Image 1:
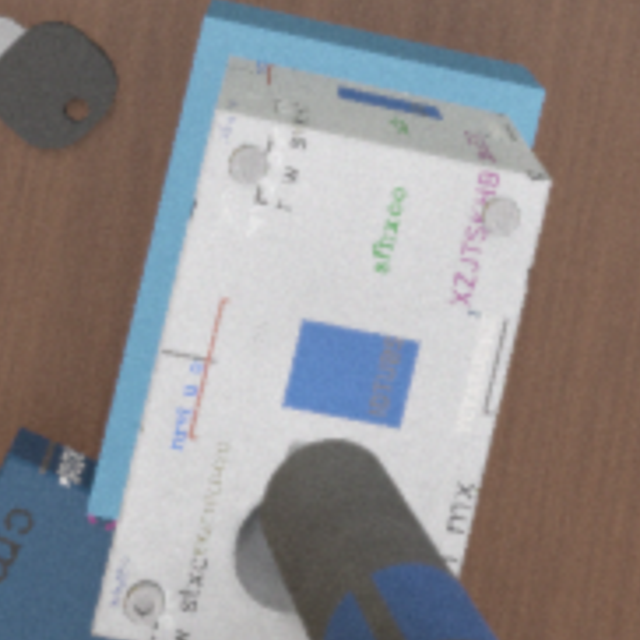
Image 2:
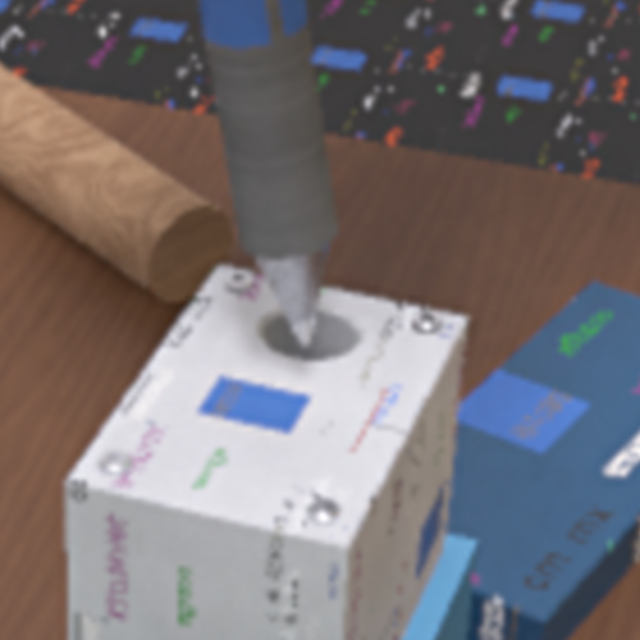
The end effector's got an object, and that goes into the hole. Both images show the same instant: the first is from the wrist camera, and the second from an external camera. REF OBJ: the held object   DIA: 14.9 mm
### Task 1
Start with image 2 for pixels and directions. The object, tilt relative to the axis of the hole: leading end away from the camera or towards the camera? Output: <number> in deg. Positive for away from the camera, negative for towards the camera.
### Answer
-1
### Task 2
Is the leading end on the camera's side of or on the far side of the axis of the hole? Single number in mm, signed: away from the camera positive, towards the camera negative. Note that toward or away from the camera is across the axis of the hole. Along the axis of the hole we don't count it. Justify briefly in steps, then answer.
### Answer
Image 2: leading end at [305, 342], hole at [310, 331]
Image 1: leading end at [295, 446], hole at [296, 554]
Let g be the gap along the axis, d the offset away from image 2's camera, and s the offset to the right in image 2
s ≈ -0.7 mm
In image 2 it looks -1.7 mm out along the axis: 0.85 g + 0.53 d = -1.7
In image 1 it looks -12.1 mm out along the axis: 0.39 g + 0.92 d + 0.04 s = -12.1
Solving: g = 8.4 mm, d = -16.7 mm
Answer: -16.7
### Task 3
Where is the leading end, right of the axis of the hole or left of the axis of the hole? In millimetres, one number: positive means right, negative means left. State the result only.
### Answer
-0.7
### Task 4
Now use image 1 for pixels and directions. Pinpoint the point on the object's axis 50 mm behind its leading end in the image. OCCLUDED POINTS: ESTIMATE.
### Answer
[393, 629]
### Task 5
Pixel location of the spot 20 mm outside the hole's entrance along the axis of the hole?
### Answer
[296, 627]
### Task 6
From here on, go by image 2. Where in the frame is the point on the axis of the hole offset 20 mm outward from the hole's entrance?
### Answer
[317, 223]
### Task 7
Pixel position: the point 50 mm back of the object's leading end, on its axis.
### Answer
[258, 44]
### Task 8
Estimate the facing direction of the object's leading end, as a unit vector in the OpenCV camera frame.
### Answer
[0.14, 0.81, 0.57]
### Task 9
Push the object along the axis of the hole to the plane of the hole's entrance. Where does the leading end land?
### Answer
[303, 388]
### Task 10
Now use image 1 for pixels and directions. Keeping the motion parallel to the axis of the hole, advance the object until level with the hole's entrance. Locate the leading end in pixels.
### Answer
[295, 422]
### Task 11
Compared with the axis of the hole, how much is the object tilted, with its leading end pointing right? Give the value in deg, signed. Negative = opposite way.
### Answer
-11
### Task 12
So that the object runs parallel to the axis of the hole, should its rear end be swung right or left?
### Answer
left
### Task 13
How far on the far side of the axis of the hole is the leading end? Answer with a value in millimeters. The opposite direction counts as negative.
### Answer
-16.6
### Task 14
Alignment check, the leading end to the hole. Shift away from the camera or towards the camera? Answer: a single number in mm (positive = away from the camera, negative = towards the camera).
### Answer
16.6
